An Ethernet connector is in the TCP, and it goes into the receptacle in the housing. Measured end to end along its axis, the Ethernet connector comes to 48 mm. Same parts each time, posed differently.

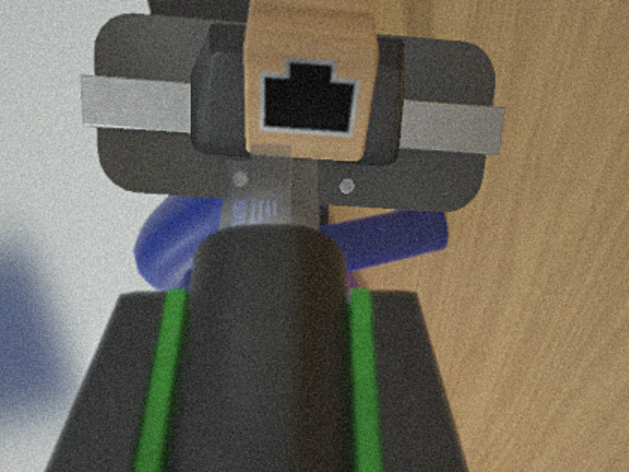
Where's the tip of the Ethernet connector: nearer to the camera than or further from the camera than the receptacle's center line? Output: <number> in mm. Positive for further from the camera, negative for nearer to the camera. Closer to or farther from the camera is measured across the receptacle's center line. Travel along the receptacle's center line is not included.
4.0
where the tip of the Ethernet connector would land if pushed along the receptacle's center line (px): (277, 130)

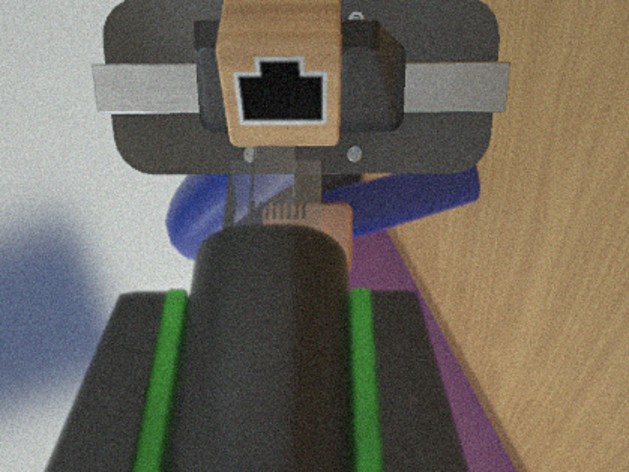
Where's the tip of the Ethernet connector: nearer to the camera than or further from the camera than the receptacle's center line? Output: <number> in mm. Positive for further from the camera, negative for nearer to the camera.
0.0
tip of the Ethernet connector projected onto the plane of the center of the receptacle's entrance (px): (281, 99)
